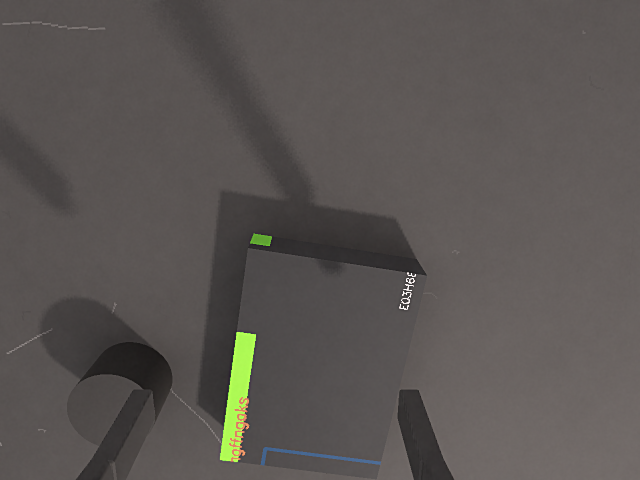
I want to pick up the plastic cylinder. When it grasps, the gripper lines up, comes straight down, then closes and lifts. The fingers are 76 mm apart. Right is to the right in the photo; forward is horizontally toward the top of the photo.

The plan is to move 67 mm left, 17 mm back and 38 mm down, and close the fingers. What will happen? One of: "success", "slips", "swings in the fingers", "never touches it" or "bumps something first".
success

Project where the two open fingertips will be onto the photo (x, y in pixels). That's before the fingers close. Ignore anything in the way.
(15, 383) and (209, 383)

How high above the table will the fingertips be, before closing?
19 mm

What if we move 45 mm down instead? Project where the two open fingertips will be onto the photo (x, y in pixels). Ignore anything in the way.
(188, 335) and (378, 336)

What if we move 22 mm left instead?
(83, 404) and (328, 404)

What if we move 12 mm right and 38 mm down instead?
(217, 343) and (412, 343)
